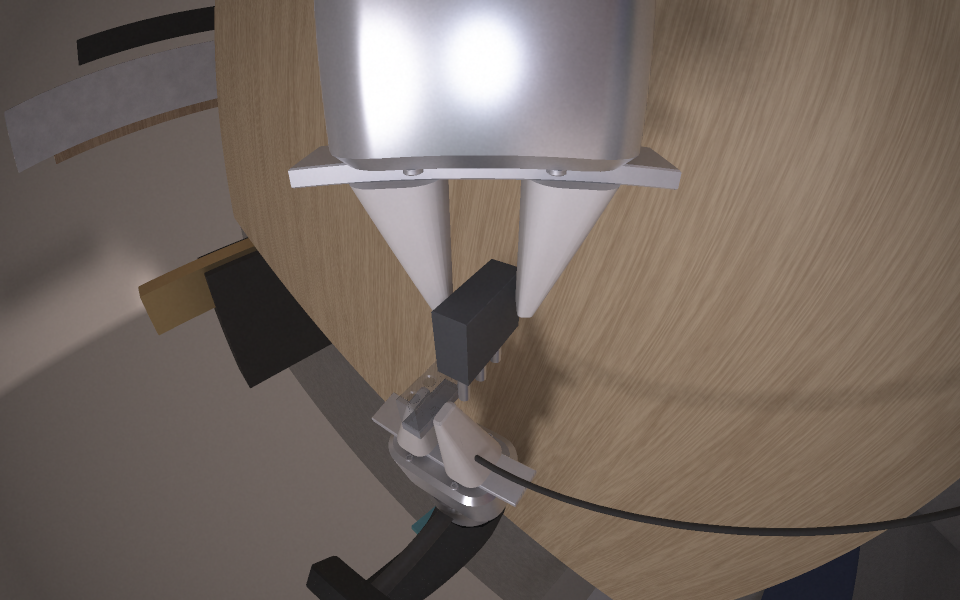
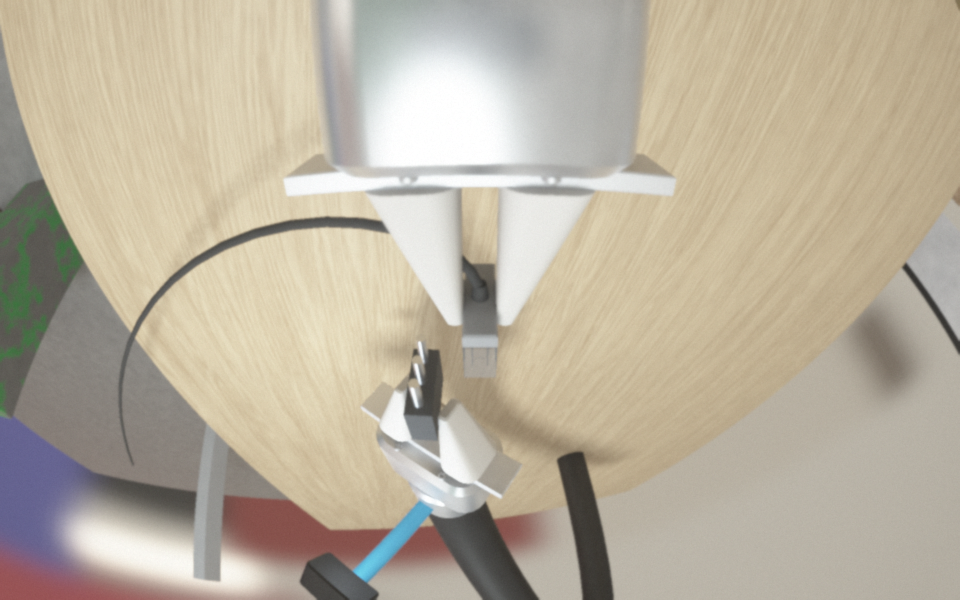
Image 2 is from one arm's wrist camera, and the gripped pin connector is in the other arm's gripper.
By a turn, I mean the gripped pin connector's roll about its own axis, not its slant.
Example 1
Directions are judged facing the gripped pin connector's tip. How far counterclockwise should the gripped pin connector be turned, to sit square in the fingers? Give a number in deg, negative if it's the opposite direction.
-31
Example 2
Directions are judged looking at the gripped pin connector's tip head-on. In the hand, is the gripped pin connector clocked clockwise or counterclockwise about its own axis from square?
counterclockwise
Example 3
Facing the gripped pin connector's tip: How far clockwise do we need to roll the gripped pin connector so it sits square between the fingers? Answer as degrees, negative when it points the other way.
31
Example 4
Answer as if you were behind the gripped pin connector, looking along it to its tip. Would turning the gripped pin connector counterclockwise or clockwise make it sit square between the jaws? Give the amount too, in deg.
31 deg counterclockwise
